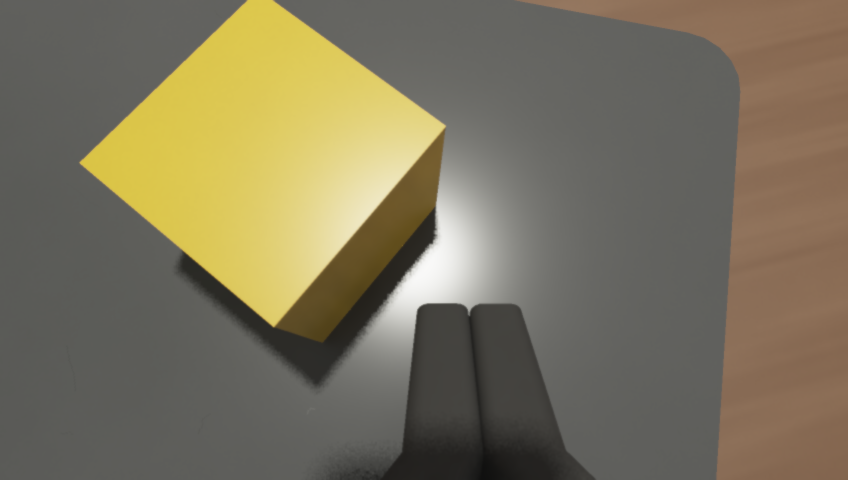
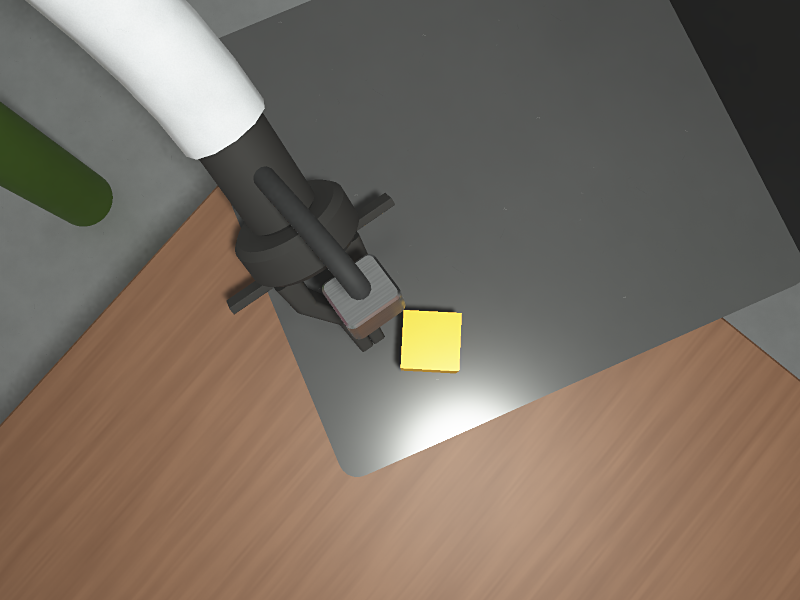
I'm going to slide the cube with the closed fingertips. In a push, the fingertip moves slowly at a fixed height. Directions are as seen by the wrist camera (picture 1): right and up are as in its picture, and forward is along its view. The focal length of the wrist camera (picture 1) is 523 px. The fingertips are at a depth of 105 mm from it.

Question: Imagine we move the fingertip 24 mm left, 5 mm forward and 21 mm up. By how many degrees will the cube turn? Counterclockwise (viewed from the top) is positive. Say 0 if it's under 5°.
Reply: 0

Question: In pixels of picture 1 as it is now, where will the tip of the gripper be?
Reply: (349, 241)
